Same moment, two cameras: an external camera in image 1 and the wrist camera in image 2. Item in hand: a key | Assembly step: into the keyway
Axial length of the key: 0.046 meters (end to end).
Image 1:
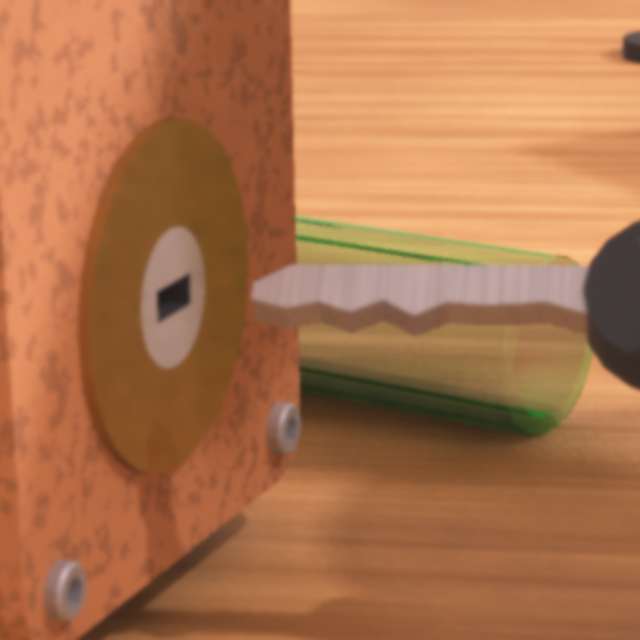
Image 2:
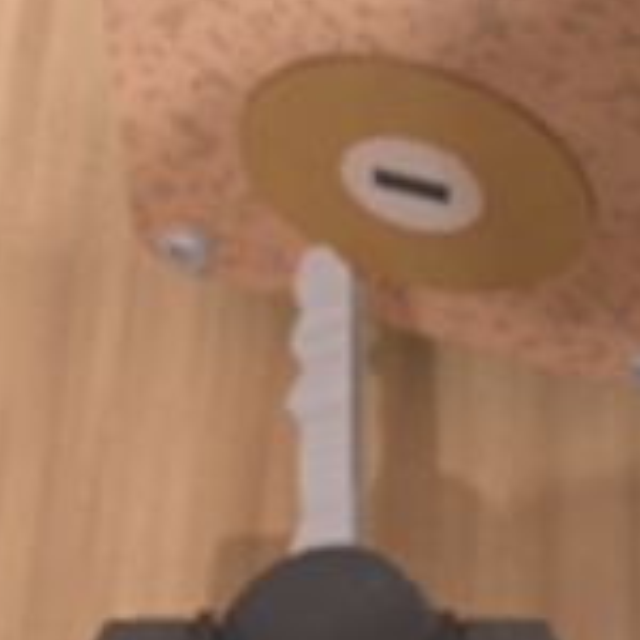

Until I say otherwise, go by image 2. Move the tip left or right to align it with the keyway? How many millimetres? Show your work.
Tip at (323, 256), keyway at (412, 185)
Gap along the axis ≈ 9.9 mm
Pushed straight in, it lands at (357, 158)
Its miss has a component of 60.2 px left
Scale that way ≈ 12.06 px/mm
Offset = 60.2 / 12.06 = 5.0 mm
Answer: right, 5.0 mm

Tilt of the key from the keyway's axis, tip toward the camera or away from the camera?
away

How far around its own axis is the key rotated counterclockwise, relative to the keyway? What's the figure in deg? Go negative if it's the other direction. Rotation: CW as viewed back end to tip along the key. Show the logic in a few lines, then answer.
Across its tip, its midline runs from (313, 259) to (333, 253)
Matched to the keyway, that would run from (311, 256) to (334, 256)
So it's rolled about 29° counterclockwise
Answer: 29

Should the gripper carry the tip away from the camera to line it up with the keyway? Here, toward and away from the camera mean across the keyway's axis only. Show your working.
Image 2: tip at (323, 256), keyway at (412, 185)
Image 1: tip at (253, 301), keyway at (173, 297)
Let g be the gap along the axis, d the offset away from image 2's camera, and s the offset to the right in image 2
s ≈ -5.0 mm
In image 2 it looks 7.6 mm out along the axis: 0.83 g + 0.55 d + 0.01 s = 7.6
In image 1 it looks -0.4 mm across the axis (down is positive): 0.99 d - 0.14 s = -0.4
Solving: g = 10.0 mm, d = -1.1 mm
Answer: yes
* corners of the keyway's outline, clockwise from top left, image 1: (155, 291), (189, 272), (190, 303), (157, 324)
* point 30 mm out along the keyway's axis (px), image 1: (502, 330)
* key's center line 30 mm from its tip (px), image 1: (619, 303)
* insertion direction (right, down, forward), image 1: [-0.89, -0.12, 0.43]
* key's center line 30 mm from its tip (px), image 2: (323, 589)
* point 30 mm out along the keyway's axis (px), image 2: (306, 492)
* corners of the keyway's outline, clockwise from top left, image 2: (374, 166), (450, 185), (449, 204), (373, 186)
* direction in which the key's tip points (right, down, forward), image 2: [0.00, -0.91, 0.41]
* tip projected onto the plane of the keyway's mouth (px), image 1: (147, 290)

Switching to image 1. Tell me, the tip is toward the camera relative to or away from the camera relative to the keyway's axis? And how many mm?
toward, 5.1 mm
